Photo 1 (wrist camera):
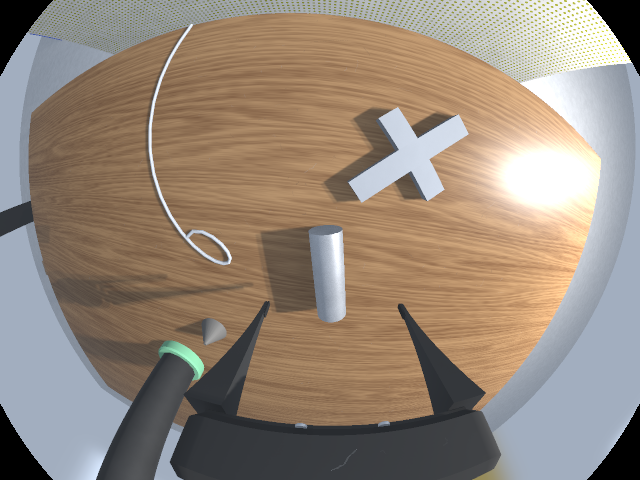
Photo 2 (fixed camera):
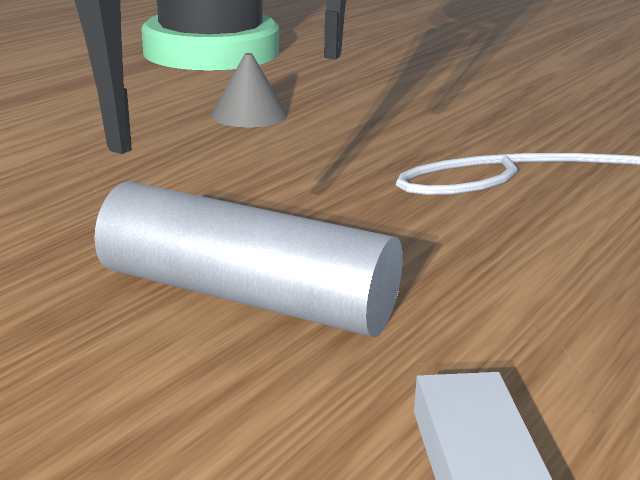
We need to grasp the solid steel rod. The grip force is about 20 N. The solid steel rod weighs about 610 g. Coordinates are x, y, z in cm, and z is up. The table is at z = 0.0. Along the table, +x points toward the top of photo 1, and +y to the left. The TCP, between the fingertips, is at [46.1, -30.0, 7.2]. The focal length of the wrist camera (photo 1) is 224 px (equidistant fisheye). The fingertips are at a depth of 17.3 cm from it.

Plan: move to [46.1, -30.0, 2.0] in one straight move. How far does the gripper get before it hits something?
All the way

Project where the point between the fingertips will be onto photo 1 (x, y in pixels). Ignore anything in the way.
[333, 275]

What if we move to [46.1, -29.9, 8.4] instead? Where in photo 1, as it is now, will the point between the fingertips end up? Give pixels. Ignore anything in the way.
[333, 315]

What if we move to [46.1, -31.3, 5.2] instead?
[349, 292]

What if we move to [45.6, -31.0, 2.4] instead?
[342, 281]

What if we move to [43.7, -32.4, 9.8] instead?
[365, 349]

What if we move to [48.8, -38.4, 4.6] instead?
[426, 261]

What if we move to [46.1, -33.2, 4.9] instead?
[369, 290]
